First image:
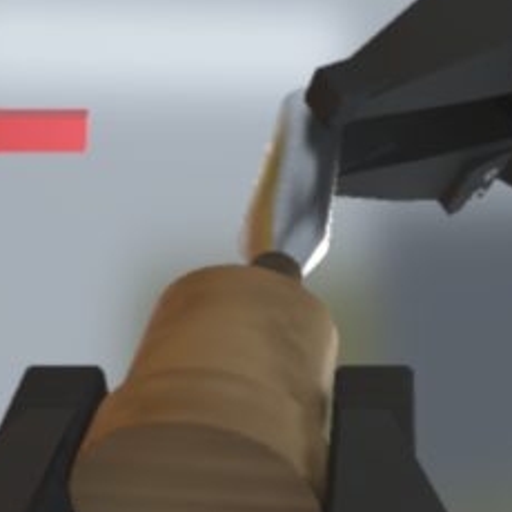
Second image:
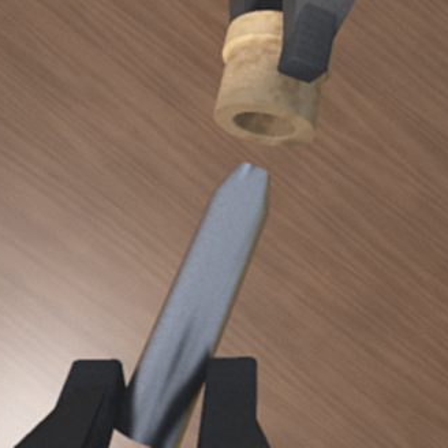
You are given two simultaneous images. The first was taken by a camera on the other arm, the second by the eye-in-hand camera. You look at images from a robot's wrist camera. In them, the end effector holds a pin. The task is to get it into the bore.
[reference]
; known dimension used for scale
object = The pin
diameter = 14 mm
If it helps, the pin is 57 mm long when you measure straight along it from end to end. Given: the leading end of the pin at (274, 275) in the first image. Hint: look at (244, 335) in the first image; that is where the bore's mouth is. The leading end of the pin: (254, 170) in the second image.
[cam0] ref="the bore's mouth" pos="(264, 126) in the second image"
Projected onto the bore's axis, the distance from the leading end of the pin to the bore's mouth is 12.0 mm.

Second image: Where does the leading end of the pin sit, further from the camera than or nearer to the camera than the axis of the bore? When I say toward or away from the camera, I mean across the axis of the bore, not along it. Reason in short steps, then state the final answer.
The second image: tip at (254, 170), bore at (264, 126)
The first image: tip at (274, 275), bore at (244, 335)
Let g be the gap along the axis, d the offset away from the second image's camera, and s the offset to the right in the second image
s ≈ -0.3 mm
In the second image it looks 10.5 mm out along the axis: 0.93 g + 0.37 d = 10.5
In the first image it looks 1.8 mm across the axis (right is positive): -1.0 d + 0.01 s = 1.8
Solving: g = 12.0 mm, d = -1.8 mm
=> Nearer
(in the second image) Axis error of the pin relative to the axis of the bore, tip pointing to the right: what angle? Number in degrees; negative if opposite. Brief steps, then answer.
Tip at (254, 170)
50 mm back along its center line: (160, 399)
If it were straight, that would be at (205, 412)
The difference has a component of 47.4 px to the left
At about 5.13 px/mm, that's 47.4 / 5.13 = 9.2 mm
Its back end leans asin(9.2 / 50) = 11° that way, so its tip points to the right
=> 11
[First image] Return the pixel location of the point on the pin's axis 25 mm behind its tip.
(293, 191)
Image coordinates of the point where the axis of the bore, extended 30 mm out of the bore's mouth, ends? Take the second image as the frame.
(239, 249)
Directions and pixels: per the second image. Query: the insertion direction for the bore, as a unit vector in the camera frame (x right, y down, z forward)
[0.17, -0.91, 0.39]
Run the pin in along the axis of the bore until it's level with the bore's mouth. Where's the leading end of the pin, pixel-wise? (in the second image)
(263, 123)
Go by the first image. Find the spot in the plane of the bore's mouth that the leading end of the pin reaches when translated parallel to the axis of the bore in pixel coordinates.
(257, 340)
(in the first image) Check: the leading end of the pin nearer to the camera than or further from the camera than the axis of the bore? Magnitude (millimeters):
0.3 mm further
